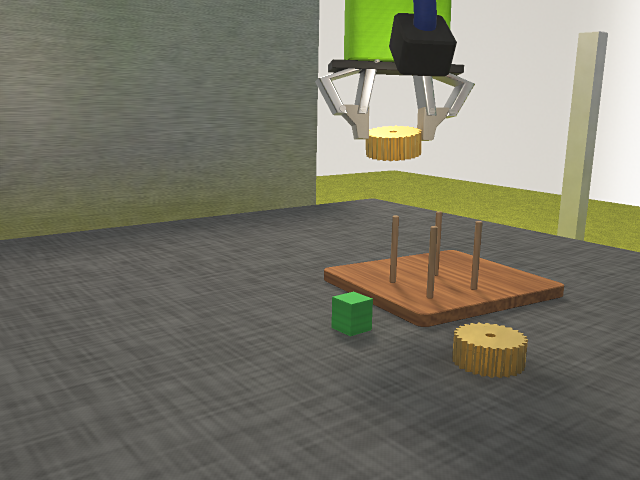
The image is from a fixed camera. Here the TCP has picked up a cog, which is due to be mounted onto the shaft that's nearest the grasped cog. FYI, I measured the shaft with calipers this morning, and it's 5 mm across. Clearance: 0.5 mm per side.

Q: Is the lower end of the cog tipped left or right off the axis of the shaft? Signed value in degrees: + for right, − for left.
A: 3
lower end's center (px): (393, 154)
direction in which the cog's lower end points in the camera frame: [0.05, 0.93, 0.38]
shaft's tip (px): (395, 216)
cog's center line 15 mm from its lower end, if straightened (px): (394, 133)
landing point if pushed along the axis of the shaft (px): (390, 214)

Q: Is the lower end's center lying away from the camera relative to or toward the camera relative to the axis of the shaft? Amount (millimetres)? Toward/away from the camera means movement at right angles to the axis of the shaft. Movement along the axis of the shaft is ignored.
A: Can't tell exactly from this view: probably between 11.0 mm toward and 7.0 mm away. I'd look again from closer, or from another side.
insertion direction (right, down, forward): [-0.02, 0.97, 0.22]

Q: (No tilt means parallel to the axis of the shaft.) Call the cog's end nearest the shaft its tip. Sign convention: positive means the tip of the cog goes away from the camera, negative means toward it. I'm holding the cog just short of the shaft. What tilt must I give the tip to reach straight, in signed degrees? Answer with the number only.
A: -10
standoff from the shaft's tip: 46.1 mm
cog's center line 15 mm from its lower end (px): (393, 134)
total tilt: 10°
